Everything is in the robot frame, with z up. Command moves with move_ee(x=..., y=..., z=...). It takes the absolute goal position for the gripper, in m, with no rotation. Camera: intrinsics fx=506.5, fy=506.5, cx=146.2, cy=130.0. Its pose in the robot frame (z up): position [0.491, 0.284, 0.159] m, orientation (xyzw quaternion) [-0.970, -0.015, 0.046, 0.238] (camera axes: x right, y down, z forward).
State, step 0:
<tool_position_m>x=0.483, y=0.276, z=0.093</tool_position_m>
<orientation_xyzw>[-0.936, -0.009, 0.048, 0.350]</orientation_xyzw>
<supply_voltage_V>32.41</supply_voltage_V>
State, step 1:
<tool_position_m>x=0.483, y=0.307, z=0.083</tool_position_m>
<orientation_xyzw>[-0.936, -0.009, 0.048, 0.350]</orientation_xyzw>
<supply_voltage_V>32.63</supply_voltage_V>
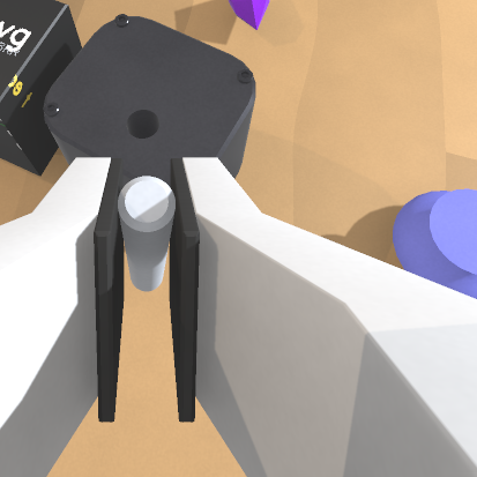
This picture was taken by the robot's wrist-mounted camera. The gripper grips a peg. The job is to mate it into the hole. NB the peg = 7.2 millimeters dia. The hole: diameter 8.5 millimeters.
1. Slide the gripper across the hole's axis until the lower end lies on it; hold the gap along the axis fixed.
move_ee(x=0.480, y=0.346, z=0.083)
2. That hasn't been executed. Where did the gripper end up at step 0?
x=0.483, y=0.276, z=0.093
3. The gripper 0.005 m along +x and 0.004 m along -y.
move_ee(x=0.488, y=0.303, z=0.083)
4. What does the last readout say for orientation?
[-0.936, -0.009, 0.048, 0.350]
